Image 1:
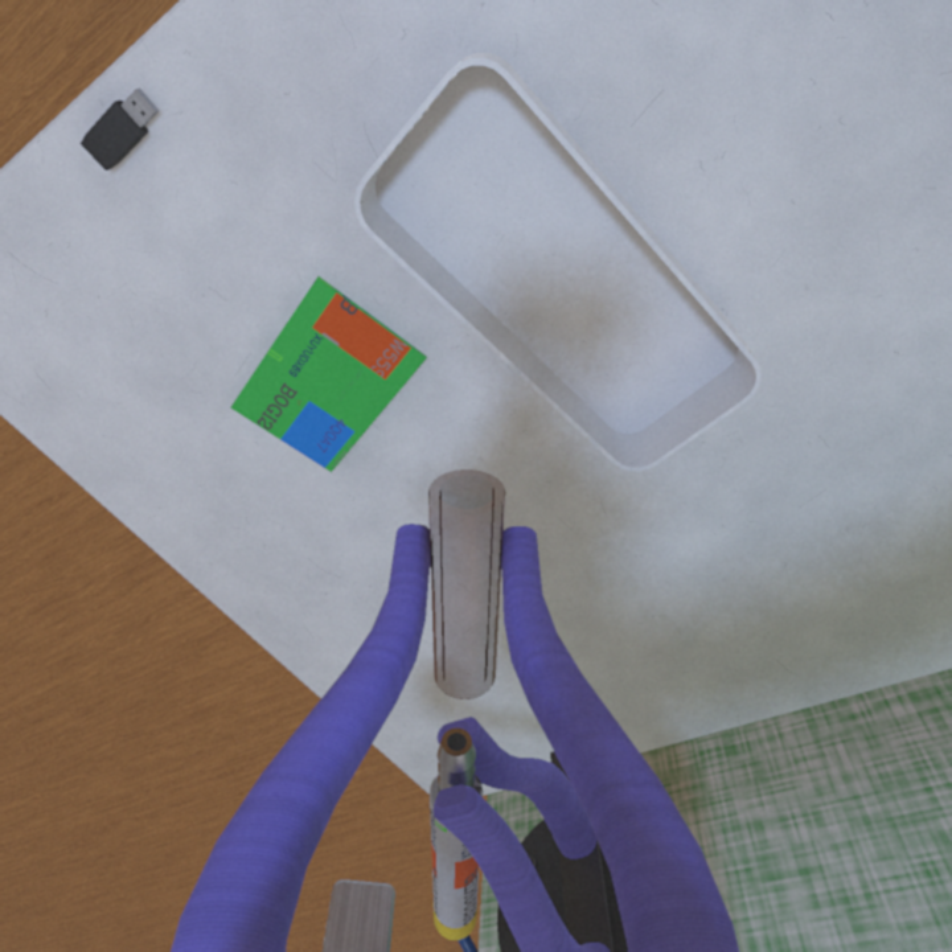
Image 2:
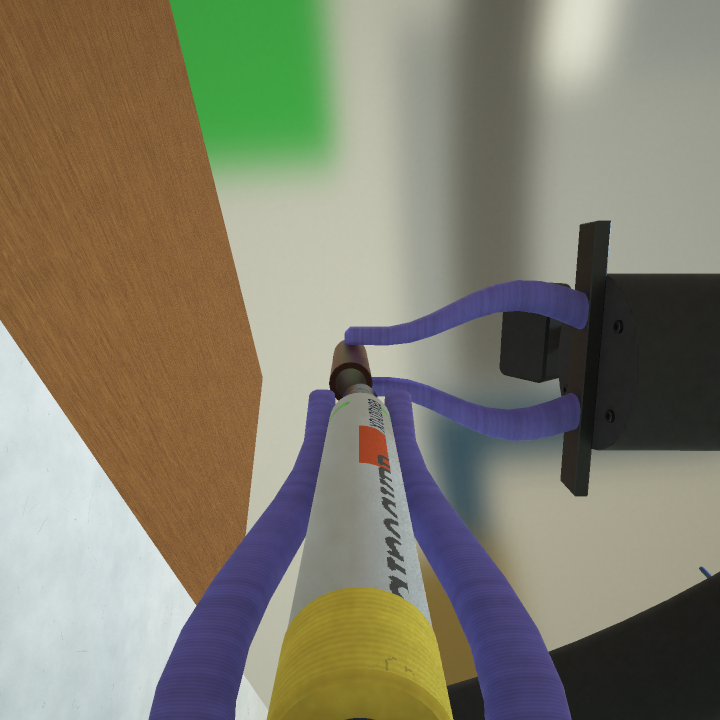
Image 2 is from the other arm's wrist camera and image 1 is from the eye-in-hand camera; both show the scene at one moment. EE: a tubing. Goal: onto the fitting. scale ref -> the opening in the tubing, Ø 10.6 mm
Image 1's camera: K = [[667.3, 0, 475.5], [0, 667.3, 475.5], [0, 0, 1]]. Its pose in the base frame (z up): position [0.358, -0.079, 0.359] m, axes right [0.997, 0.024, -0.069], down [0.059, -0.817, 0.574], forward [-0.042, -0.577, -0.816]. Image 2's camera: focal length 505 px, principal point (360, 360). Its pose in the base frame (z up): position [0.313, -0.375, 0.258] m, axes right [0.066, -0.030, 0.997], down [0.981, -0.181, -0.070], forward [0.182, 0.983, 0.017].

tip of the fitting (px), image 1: (456, 741)
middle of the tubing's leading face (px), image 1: (464, 673)
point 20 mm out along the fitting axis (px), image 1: (457, 694)
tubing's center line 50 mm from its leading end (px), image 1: (466, 508)
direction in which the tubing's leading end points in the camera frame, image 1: [-0.02, 0.81, 0.58]
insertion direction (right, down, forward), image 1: [-0.02, 0.80, 0.60]
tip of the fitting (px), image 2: (359, 396)
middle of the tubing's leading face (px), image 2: (350, 383)
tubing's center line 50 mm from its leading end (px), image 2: (350, 356)
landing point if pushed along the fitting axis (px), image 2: (349, 402)
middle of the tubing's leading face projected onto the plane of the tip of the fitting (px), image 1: (463, 730)
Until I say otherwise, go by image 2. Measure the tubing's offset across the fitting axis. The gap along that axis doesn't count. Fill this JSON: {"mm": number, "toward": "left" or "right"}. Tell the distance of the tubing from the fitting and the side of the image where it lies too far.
{"mm": 3, "toward": "left"}
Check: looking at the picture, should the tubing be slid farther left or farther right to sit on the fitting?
Farther right
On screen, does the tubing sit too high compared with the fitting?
No
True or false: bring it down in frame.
False
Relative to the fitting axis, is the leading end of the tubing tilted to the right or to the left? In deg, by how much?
right, 1°
